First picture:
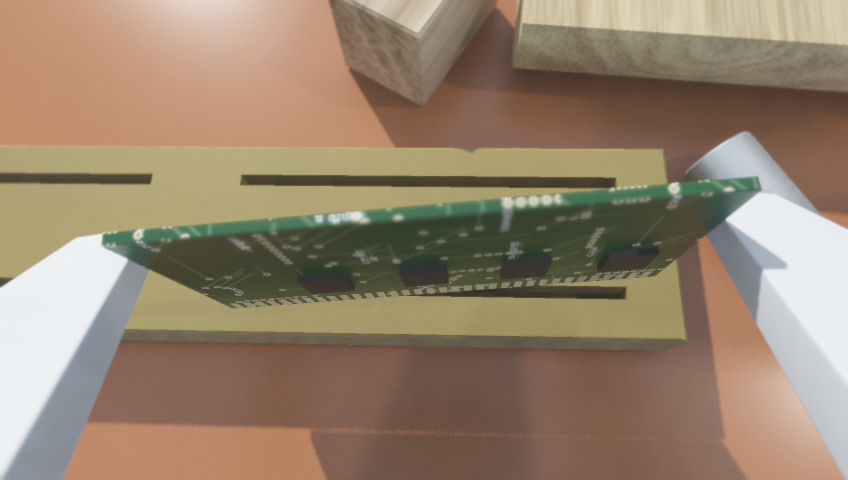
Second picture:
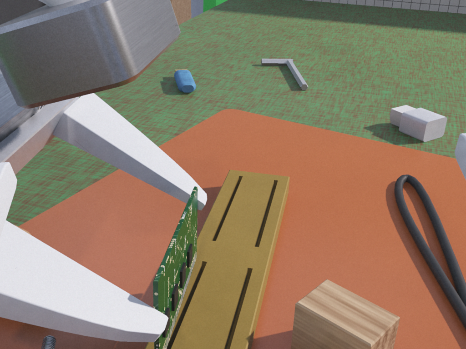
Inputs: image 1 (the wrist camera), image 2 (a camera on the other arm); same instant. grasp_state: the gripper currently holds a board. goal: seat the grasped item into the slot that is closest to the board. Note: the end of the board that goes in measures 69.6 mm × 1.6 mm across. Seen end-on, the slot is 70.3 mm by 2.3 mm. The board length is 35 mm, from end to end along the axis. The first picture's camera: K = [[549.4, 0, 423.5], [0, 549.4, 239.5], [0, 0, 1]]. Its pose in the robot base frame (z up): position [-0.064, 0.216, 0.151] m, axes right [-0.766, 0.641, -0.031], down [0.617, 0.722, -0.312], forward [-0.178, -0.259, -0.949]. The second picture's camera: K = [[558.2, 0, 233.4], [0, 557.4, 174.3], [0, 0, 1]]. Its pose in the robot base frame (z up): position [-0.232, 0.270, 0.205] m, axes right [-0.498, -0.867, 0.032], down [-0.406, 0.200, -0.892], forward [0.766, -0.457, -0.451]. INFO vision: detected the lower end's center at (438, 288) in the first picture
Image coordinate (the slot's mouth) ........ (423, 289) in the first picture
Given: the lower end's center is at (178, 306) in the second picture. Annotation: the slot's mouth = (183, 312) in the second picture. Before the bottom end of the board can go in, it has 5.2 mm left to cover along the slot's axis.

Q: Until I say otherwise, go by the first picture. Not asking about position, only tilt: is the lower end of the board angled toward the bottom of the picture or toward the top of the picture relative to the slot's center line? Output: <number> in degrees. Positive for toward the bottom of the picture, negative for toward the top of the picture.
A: 0
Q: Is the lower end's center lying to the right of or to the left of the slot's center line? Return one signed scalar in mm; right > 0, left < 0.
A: 2.6
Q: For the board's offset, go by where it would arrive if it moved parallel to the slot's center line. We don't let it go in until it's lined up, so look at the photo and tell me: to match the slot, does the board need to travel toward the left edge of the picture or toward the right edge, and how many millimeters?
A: Toward the left edge, 2.6 mm
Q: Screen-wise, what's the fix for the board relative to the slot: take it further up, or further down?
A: Take it further up on the screen.
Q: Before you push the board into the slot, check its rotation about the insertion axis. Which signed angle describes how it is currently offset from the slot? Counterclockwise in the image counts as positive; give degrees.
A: +5°
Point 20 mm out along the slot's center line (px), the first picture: (419, 257)
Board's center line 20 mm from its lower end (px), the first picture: (429, 253)
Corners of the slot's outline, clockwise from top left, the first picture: (230, 280), (622, 286), (623, 299), (229, 293)
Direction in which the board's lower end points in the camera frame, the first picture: [0.09, 0.31, 0.95]
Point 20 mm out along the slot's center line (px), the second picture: (182, 271)
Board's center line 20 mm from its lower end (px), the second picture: (178, 262)
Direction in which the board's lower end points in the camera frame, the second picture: [-0.04, 0.91, 0.40]
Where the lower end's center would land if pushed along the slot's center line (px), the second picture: (178, 316)
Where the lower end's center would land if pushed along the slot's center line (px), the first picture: (438, 295)
